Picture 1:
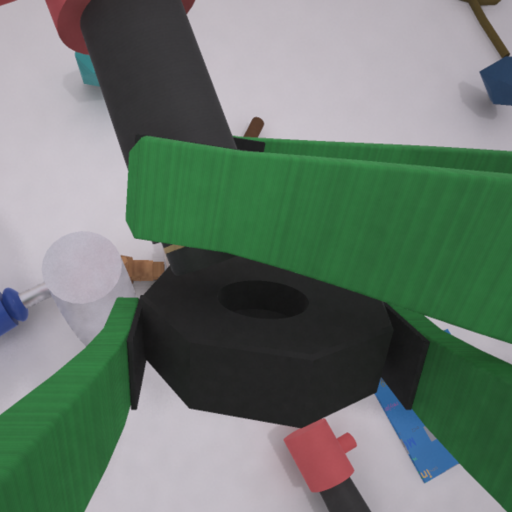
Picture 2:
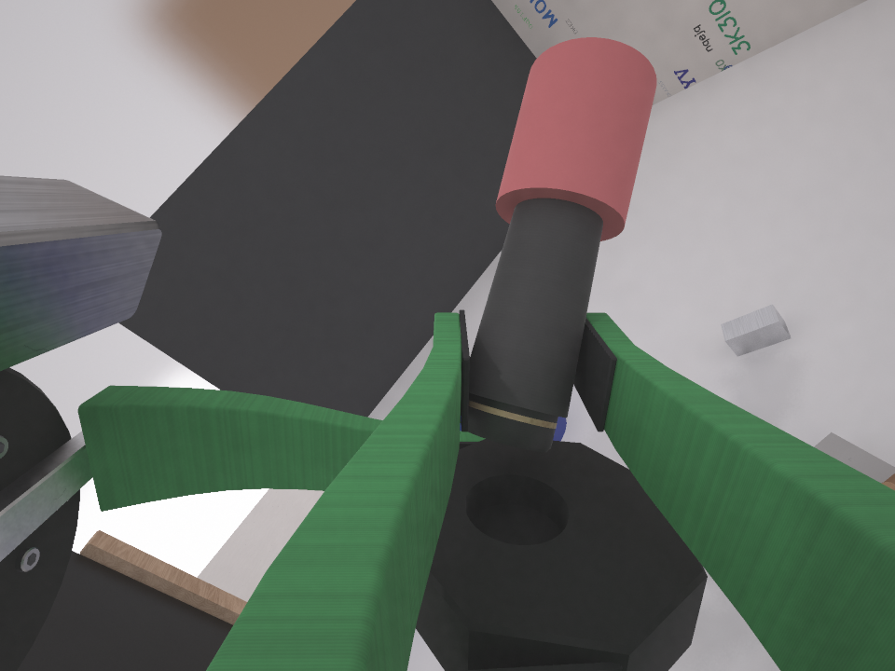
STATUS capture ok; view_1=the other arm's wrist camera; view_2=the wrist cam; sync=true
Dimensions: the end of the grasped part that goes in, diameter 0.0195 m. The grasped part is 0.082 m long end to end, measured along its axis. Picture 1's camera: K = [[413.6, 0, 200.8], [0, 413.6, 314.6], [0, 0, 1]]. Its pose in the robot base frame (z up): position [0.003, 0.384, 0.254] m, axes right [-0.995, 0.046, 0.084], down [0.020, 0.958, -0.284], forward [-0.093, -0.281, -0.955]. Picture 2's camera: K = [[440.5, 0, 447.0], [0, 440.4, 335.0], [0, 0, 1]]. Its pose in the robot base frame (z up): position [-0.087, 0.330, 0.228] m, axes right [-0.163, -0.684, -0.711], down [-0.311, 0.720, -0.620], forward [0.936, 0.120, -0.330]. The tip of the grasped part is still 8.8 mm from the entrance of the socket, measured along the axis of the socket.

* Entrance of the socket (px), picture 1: [262, 297]
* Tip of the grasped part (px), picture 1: [217, 260]
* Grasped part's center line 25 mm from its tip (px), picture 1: [175, 141]
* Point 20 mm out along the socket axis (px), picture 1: [271, 206]
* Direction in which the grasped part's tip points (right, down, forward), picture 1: [0.34, 0.92, 0.17]
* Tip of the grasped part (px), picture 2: [504, 438]
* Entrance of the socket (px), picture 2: [516, 506]
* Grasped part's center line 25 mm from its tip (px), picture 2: [531, 325]
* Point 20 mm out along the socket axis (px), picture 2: [521, 415]
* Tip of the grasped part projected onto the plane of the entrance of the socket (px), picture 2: [502, 474]
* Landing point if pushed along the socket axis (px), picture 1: [216, 298]
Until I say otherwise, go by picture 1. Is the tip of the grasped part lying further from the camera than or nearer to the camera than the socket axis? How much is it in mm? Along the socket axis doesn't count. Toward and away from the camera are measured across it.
Nearer, 1.9 mm
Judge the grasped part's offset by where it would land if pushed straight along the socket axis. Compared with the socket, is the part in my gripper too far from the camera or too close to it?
It's too close to the camera.
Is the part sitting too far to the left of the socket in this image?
Yes
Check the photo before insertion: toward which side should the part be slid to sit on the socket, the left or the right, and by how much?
The right, 10.2 mm
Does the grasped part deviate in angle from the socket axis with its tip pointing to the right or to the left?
Right
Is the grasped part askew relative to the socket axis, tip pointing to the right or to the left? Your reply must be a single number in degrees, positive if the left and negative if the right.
-23
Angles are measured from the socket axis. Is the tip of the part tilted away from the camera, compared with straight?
No
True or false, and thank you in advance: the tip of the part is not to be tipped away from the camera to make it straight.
False
